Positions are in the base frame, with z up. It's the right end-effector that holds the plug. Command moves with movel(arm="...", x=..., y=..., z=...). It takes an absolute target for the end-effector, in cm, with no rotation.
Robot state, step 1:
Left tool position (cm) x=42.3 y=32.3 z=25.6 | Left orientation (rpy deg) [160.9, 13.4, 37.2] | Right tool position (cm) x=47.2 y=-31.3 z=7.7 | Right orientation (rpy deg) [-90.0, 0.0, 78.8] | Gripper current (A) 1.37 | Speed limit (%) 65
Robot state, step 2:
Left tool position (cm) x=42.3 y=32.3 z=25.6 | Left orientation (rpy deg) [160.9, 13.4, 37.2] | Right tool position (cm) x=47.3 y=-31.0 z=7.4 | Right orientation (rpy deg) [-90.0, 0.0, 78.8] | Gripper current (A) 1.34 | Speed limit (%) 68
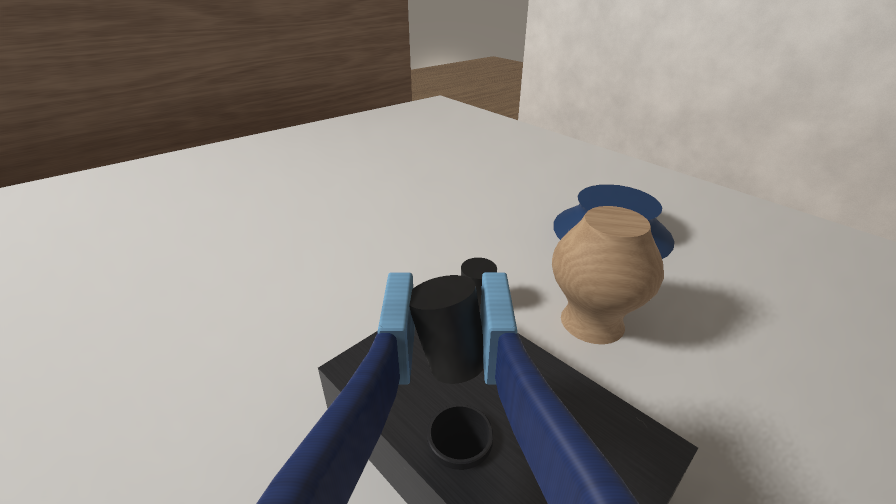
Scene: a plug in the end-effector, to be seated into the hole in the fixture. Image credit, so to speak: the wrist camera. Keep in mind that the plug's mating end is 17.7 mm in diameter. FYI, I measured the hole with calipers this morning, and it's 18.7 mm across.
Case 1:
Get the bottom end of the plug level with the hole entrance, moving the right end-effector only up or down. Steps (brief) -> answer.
Now at x=47.3 y=-31.0 z=7.4
Move by x=0.0 y=0.0 z=-2.9
x: 47.3 + 0.0 = 47.3
y: -31.0 + 0.0 = -31.0
z: 7.4 - 2.9 = 4.5
Answer: movel(arm="right", x=47.3, y=-31.0, z=4.5)
